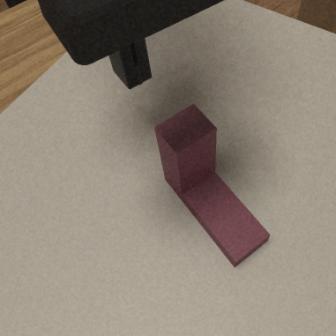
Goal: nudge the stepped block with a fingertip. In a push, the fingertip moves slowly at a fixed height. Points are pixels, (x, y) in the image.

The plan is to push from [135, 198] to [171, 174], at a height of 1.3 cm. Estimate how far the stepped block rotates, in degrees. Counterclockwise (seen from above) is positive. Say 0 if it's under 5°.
-13
